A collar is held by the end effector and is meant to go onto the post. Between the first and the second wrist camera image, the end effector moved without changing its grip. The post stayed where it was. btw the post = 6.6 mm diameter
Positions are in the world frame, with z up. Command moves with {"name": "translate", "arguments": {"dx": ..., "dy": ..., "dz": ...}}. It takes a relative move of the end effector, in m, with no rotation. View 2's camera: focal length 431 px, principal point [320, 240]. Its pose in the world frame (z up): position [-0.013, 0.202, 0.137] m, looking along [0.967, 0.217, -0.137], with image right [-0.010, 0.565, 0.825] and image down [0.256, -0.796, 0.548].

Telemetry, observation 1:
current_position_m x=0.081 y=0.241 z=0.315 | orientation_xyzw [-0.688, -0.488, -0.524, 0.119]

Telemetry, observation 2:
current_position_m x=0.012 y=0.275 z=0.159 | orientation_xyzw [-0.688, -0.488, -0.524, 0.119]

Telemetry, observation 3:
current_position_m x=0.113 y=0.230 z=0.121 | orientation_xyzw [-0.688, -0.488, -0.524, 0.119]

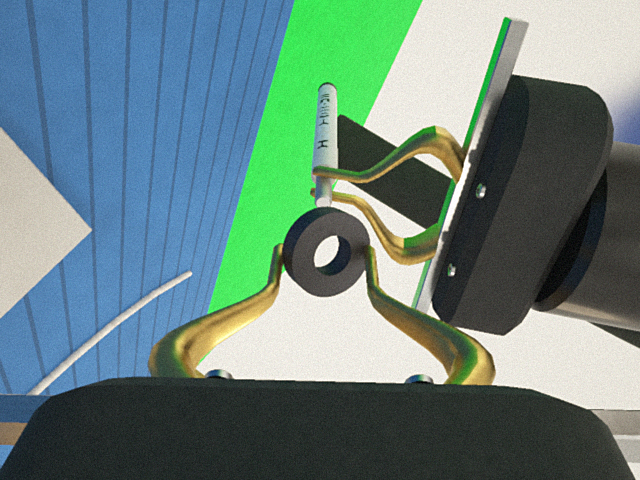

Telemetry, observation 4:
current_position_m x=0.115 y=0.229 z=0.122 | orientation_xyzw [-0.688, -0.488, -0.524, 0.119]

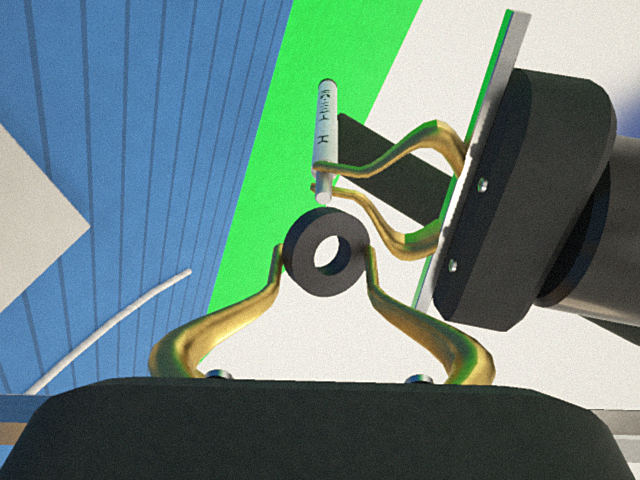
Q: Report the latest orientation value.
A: [-0.688, -0.488, -0.524, 0.119]
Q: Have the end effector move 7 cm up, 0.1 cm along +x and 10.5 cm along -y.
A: {"name": "translate", "arguments": {"dx": 0.001, "dy": -0.105, "dz": 0.070}}
